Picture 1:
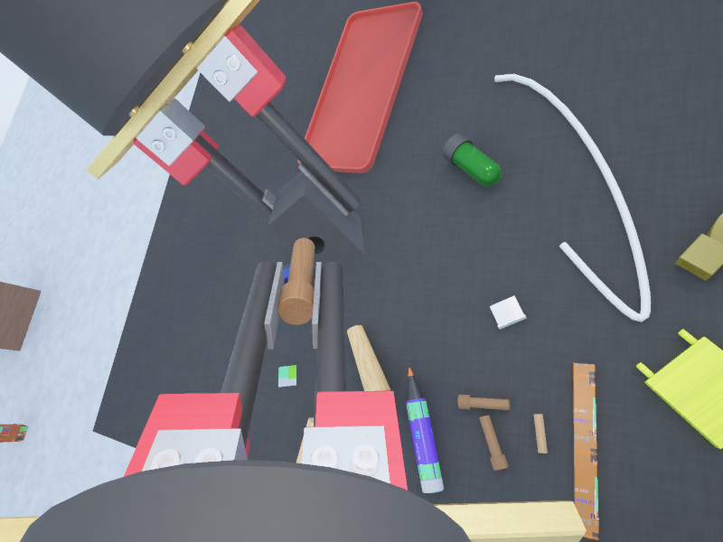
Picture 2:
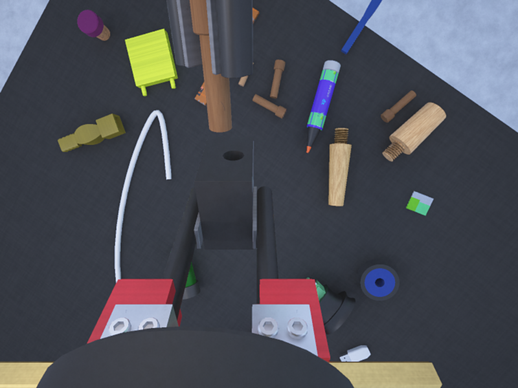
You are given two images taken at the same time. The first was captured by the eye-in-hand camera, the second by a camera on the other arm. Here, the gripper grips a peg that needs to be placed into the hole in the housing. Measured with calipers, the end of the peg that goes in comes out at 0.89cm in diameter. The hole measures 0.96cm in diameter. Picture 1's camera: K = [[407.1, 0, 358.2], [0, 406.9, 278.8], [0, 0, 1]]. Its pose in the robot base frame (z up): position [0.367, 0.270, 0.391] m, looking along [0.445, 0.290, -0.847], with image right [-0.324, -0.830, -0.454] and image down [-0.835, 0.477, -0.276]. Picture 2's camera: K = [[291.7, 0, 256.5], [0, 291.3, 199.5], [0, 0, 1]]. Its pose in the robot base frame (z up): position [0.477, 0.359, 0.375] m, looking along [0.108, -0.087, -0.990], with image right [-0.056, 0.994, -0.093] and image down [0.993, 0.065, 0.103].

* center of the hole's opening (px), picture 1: (314, 245)
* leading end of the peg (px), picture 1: (304, 247)
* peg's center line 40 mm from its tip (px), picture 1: (296, 306)
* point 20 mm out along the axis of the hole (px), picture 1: (312, 269)
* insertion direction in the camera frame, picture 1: [-0.05, -0.57, 0.82]
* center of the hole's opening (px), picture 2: (233, 155)
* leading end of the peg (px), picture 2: (220, 127)
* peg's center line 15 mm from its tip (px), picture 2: (217, 88)
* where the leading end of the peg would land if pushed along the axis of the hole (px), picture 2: (223, 165)
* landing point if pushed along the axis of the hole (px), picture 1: (306, 228)
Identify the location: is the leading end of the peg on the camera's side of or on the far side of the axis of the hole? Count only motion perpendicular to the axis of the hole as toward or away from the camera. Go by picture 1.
camera's side
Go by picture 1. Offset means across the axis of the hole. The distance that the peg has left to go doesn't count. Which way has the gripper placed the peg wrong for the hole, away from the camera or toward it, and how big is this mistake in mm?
Toward the camera, 8.7 mm.
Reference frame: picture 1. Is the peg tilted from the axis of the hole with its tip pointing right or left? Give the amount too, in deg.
0°
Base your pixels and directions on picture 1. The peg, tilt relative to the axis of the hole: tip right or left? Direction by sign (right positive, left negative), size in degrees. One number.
0
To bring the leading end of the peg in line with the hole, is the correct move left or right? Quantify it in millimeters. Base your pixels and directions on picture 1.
right, 4.5 mm
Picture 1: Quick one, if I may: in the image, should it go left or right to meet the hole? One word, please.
right
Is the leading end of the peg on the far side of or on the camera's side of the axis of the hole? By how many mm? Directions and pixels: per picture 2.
camera's side, 8.7 mm
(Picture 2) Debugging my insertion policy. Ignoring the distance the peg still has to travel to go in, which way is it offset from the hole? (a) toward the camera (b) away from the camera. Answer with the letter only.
a
